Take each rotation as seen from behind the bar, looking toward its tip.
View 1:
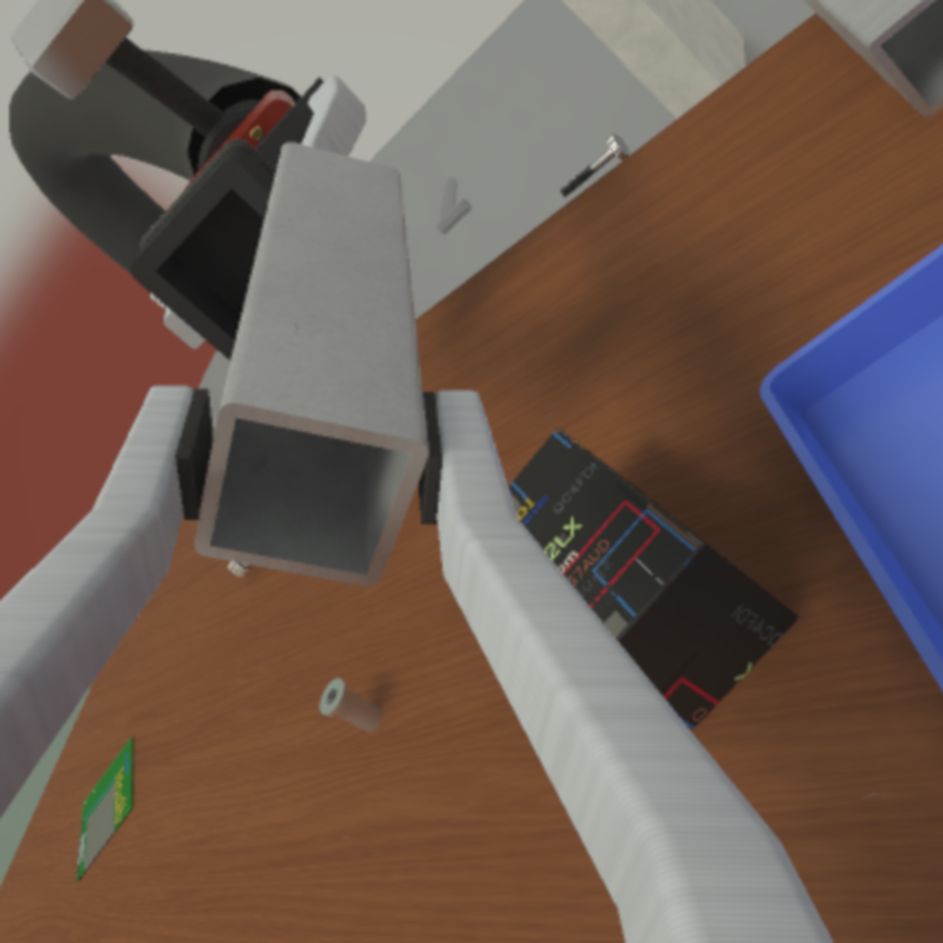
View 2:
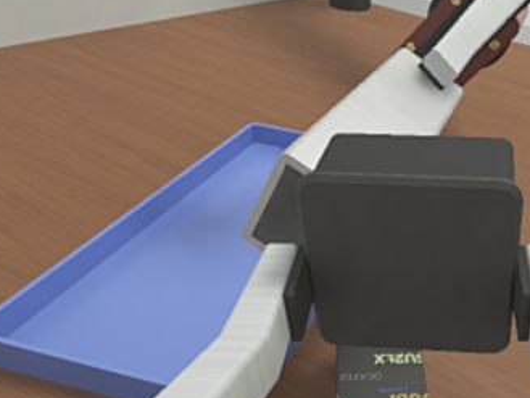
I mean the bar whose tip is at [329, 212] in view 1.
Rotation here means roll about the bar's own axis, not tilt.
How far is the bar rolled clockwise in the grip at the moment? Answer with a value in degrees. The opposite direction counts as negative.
13
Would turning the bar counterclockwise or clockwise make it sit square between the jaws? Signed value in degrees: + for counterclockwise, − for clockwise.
13
